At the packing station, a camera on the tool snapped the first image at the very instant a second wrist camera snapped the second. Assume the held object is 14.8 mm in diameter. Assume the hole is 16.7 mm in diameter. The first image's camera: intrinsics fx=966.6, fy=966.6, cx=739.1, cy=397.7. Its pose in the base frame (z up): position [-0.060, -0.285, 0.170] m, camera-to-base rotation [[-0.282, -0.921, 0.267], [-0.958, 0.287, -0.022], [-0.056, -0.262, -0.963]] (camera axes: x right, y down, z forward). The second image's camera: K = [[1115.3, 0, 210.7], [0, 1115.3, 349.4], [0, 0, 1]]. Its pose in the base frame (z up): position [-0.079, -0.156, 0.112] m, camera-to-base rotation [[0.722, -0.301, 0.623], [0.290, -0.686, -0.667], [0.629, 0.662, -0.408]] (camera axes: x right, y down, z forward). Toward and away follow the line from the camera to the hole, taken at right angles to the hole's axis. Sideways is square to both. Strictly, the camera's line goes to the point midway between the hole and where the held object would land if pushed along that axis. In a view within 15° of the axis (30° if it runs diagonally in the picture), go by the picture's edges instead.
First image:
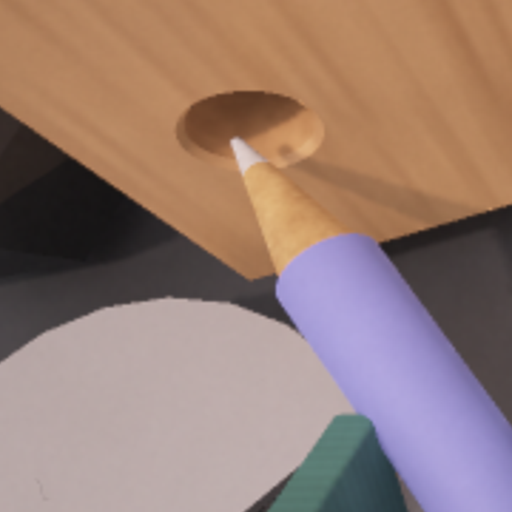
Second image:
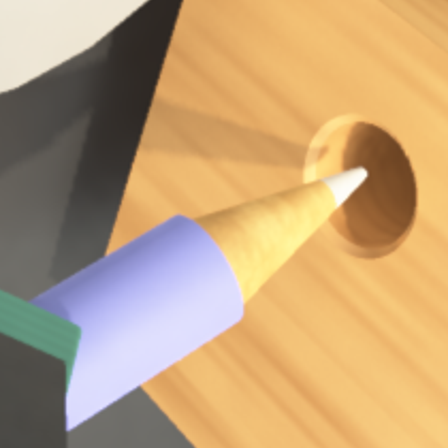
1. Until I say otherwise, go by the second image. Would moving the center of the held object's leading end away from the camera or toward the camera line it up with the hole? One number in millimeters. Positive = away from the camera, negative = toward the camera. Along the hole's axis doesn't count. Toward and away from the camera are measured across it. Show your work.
The second image: leading end at [362, 172], hole at [358, 188]
The first image: leading end at [236, 141], hole at [252, 133]
Let g be the gap along the axis, d the offset away from the second image's camera, and s the offset downward in the second image
s ≈ -1.8 mm
In the second image it looks -1.1 mm out along the axis: 0.66 g + 0.75 d + 0.01 s = -1.1
In the first image it looks -2.2 mm across the axis (right is positive): 0.97 d + 0.26 s = -2.2
Solving: g = 0.4 mm, d = -1.8 mm
So: +1.8
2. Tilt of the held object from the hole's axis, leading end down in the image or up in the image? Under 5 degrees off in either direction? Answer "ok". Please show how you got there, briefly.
Leading end at [362, 172]
30 mm back along its center line: [173, 288]
If it were straight, that would be at [190, 226]
The difference has a component of 55.0 px down in the image
At about 8.73 px/mm, that's 55.0 / 8.73 = 6.3 mm
Its tail end leans asin(6.3 / 30) = 12° that way, so its leading end points up in the image
So: Up
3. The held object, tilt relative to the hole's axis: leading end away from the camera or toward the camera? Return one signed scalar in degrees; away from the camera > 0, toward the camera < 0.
-18
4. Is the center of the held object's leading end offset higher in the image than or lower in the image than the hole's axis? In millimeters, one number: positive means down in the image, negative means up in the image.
-1.8
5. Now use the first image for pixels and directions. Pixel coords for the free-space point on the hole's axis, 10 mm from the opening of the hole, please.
[262, 194]
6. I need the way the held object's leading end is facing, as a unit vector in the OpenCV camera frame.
[-0.61, -0.76, 0.22]
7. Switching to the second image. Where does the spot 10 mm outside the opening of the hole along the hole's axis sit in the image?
[306, 205]
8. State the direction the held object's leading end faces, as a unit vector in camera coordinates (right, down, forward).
[0.79, -0.51, 0.33]
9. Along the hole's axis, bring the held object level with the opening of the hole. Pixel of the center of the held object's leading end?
[364, 171]
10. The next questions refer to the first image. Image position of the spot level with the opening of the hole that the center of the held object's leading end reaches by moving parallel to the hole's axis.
[236, 139]
